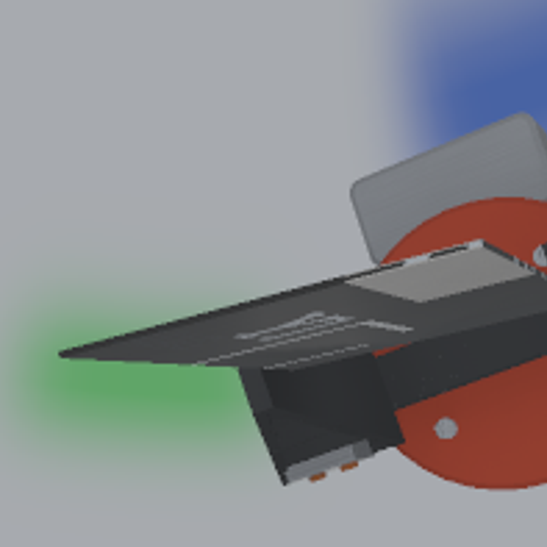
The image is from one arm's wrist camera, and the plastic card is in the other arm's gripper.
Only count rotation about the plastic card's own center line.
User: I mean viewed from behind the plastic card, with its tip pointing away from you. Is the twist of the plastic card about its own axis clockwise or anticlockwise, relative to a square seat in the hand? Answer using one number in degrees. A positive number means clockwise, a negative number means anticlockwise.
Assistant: -8

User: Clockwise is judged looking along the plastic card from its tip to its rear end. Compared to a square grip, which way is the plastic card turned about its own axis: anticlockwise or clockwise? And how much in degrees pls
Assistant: Clockwise, 8°
